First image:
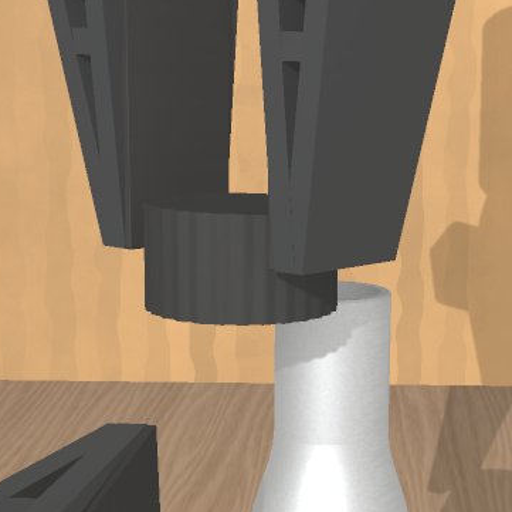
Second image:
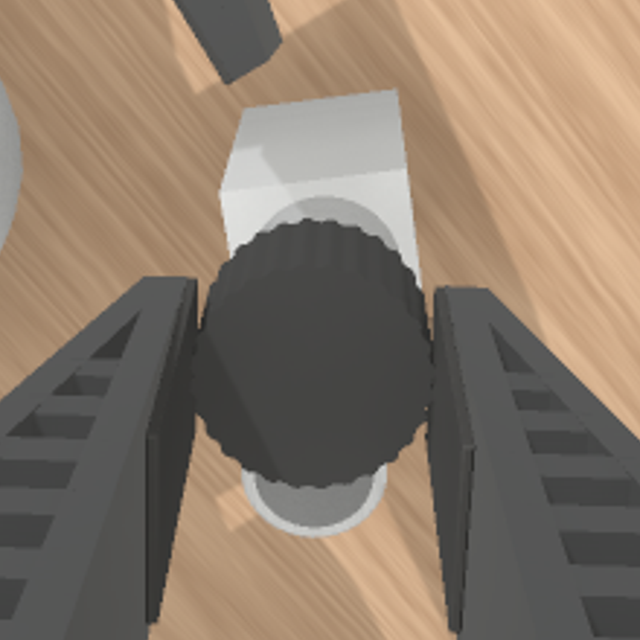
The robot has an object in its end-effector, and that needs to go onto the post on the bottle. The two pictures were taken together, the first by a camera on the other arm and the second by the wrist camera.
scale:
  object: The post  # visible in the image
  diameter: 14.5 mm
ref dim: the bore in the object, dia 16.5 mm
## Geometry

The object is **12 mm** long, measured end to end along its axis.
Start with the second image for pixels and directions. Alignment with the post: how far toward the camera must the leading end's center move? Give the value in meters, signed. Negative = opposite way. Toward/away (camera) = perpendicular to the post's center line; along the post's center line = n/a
-0.0162

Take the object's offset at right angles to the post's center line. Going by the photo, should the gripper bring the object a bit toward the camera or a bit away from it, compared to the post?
A bit away from the camera, 16.2 mm.

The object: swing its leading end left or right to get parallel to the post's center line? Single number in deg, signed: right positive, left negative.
0

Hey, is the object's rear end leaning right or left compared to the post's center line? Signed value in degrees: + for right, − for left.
0
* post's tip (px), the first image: [333, 290]
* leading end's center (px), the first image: [242, 306]
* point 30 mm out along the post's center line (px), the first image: [337, 47]
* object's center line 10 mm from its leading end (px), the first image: [242, 220]
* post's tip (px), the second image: [314, 474]
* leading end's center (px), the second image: [315, 324]
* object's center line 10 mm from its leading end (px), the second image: [312, 369]
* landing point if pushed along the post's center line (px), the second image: [315, 324]
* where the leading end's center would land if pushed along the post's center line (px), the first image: [242, 307]

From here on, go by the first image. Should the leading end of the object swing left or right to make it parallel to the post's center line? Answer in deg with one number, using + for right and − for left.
0
